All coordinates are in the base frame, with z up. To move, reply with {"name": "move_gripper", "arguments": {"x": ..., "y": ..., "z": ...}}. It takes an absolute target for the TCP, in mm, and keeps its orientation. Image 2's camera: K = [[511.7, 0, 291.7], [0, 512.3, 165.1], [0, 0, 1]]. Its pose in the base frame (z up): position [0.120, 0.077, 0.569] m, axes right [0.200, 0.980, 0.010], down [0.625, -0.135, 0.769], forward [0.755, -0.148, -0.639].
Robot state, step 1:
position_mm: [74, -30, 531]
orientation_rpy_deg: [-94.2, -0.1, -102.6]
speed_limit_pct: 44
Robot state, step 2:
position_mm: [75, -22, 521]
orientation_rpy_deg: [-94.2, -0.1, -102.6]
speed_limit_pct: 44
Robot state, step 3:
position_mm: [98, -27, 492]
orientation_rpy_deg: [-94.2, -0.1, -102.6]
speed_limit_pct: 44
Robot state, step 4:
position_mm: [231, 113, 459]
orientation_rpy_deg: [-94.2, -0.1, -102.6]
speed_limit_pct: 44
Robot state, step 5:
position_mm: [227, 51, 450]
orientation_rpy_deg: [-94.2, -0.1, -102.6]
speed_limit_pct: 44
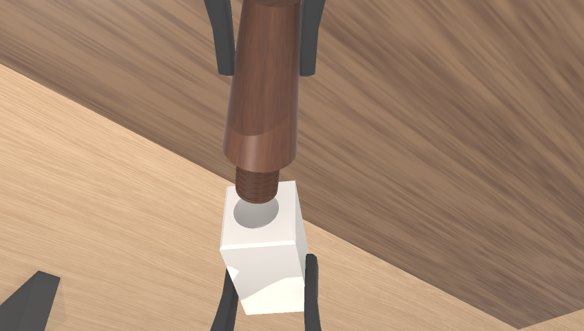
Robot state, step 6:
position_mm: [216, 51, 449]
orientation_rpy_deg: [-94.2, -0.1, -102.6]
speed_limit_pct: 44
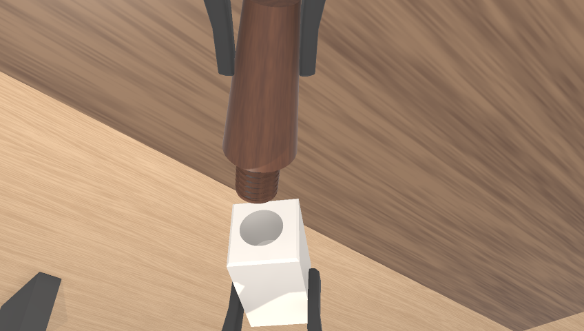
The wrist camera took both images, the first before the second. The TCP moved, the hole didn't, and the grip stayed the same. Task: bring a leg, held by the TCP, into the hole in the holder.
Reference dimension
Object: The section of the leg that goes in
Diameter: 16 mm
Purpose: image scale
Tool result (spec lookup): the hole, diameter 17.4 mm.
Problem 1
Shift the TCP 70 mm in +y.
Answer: {"name": "move_gripper", "arguments": {"x": 216, "y": 121, "z": 449}}
